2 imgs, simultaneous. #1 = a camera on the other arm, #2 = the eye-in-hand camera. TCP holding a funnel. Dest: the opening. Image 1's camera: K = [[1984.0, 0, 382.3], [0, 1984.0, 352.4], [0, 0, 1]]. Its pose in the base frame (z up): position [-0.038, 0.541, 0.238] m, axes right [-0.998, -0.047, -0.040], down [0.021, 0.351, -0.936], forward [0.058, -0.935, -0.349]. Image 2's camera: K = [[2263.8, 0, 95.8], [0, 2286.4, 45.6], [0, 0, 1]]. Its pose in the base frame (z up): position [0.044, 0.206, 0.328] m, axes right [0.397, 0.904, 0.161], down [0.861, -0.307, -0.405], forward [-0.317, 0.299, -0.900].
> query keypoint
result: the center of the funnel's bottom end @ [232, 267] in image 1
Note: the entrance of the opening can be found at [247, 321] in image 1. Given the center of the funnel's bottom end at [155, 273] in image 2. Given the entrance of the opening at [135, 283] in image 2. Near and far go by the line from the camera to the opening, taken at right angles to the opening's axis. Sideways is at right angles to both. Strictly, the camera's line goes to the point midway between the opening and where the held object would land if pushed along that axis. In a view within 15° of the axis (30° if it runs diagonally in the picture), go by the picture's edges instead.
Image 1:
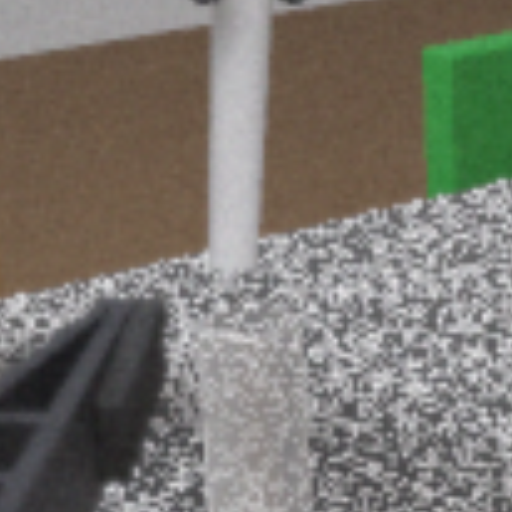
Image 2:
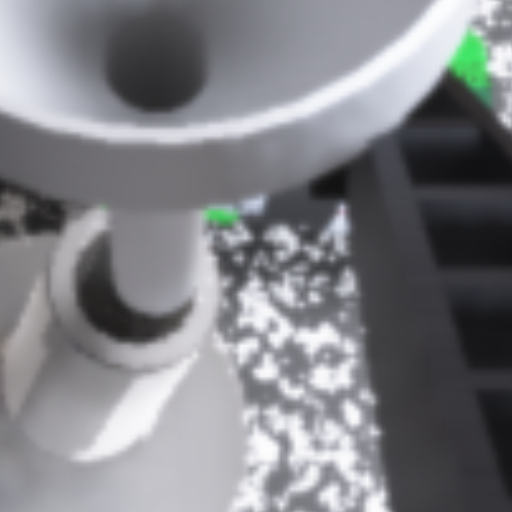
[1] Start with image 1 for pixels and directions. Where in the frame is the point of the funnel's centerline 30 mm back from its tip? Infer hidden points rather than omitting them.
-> [239, 63]
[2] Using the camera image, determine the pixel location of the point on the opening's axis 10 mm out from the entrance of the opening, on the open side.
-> [243, 257]
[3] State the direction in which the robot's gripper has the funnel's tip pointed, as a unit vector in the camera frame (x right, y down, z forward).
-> [-0.05, 0.98, 0.19]
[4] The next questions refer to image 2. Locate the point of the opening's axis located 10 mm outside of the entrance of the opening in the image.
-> [155, 246]
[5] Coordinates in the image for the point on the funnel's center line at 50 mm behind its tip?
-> [156, 18]
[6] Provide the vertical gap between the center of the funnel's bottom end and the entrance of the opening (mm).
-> 8 mm
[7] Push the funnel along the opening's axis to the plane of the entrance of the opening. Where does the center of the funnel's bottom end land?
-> [138, 303]
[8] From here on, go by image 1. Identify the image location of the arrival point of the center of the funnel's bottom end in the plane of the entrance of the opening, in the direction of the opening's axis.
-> [236, 320]
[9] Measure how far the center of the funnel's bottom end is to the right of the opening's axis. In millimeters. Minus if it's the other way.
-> -2
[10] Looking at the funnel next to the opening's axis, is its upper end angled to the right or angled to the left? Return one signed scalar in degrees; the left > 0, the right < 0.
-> -6
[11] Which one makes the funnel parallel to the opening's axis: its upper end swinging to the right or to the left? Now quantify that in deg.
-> left, 6°
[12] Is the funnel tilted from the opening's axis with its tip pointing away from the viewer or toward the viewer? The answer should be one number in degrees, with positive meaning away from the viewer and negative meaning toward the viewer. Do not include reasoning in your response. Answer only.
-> -9
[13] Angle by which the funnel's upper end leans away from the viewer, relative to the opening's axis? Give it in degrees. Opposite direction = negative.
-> +9
